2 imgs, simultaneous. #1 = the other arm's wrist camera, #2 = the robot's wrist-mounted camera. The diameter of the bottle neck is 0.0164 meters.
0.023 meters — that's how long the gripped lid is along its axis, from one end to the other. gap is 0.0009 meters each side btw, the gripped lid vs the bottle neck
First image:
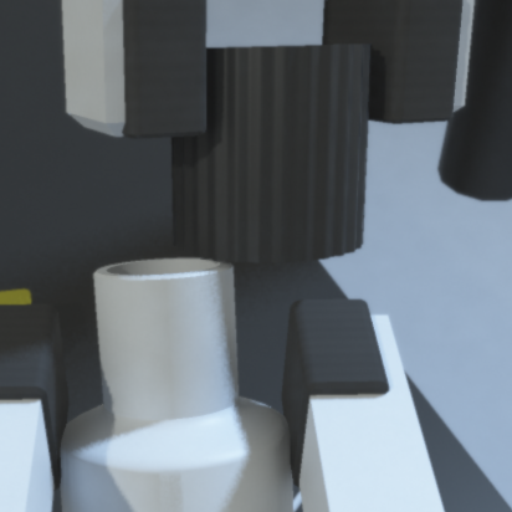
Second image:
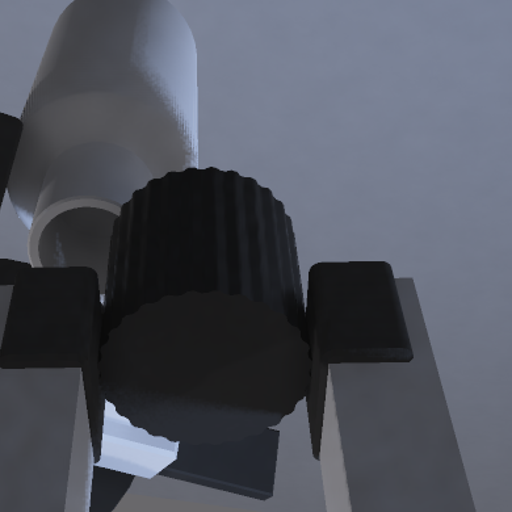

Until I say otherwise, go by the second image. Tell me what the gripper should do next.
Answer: Tilt the gripped lid's rear end 6° closer to the camera, pivoting on its leading end. Move the gripped lid 14 mm left and 3 mm farther from the camera. Then push it straight on.
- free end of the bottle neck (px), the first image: [163, 266]
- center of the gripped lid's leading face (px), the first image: [267, 242]
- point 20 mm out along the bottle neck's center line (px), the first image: [152, 91]
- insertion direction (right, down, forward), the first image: [0.06, 0.98, 0.20]
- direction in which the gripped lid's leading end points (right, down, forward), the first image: [0.02, 0.95, 0.30]
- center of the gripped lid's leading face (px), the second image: [202, 244]
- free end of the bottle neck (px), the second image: [89, 252]
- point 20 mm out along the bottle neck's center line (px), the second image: [74, 344]
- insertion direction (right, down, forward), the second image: [0.01, -0.55, 0.84]
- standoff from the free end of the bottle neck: 1 mm
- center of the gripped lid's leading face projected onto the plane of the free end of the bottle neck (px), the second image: [202, 239]
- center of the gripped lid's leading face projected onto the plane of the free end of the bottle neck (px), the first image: [267, 253]

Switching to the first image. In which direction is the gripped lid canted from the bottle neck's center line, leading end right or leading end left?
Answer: left

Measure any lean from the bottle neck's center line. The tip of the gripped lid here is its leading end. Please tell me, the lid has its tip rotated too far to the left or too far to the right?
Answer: Too far to the left.

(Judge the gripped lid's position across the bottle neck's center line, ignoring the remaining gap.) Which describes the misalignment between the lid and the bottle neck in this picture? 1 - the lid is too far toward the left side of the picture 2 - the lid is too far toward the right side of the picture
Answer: 2

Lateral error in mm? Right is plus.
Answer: 13 mm
